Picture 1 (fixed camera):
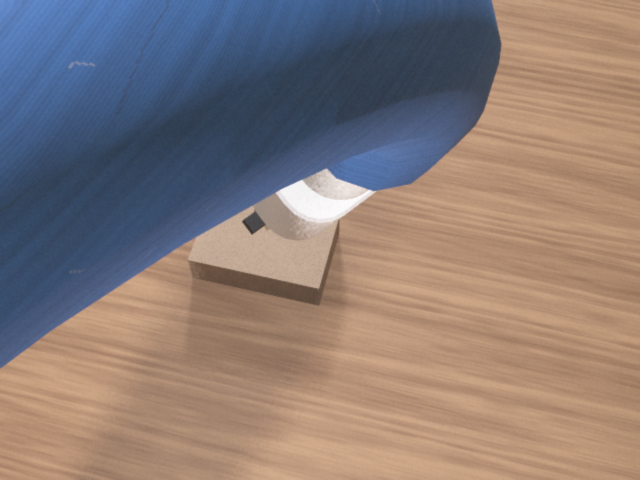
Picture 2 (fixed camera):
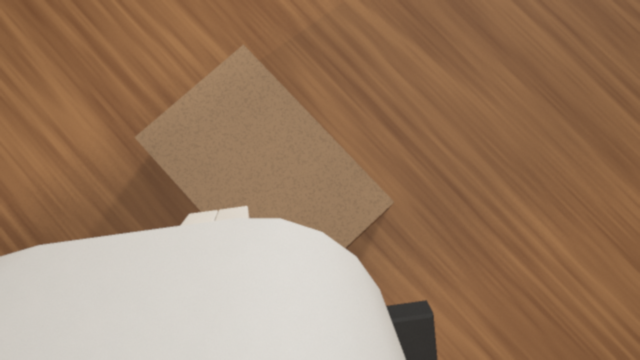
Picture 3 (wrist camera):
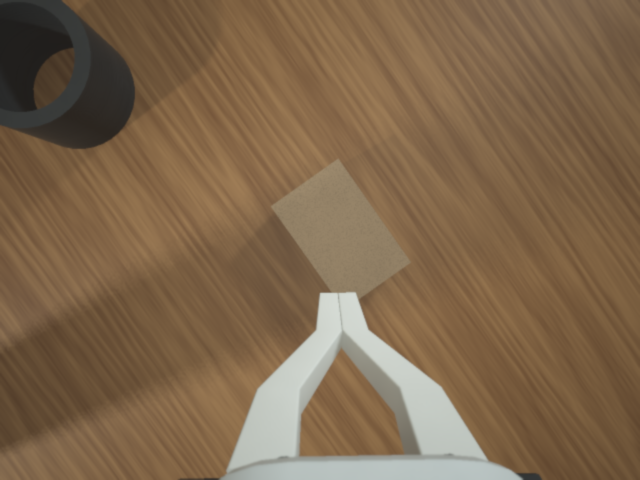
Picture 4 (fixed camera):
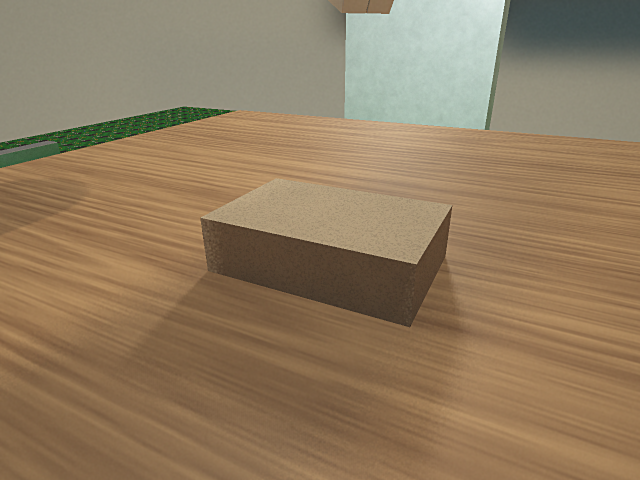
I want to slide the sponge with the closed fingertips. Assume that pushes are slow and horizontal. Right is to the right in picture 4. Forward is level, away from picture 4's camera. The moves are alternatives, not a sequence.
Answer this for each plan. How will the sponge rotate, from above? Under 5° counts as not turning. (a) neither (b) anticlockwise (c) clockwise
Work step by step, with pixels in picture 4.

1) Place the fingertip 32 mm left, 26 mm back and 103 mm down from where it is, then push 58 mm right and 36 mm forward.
Center of mass: [329, 238]
Path: [267, 327] to [408, 275]
Looking along the push, its line passes 38 mm right of the center of mass.
Pushing on the right turns it counterclockwise.
Answer: b

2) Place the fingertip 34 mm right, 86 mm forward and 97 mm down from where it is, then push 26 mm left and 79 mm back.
Center of mass: [329, 238]
Path: [398, 201] to [368, 267]
Looking along the push, its line passes 23 mm left of the center of mass.
Pushing on the left turns it clockwise.
Answer: c

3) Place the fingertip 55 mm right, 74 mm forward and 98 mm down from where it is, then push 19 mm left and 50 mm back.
Center of mass: [329, 238]
Path: [439, 210] to [425, 251]
Looking along the push, its line passes 45 mm left of the center of mass.
Pushing on the left turns it clockwise.
Answer: c

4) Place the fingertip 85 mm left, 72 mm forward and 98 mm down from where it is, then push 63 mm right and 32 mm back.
Center of mass: [329, 238]
Path: [192, 213] to [300, 236]
Looking along the push, its line passes 1 mm right of the center of mass.
That leaves almost no lever to turn it.
Answer: a

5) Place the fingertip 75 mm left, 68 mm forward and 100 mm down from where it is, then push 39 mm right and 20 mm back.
Center of mass: [329, 238]
Path: [209, 219] to [275, 234]
The line of the push goes through the center of mass.
That leaves almost no lever to turn it.
Answer: a
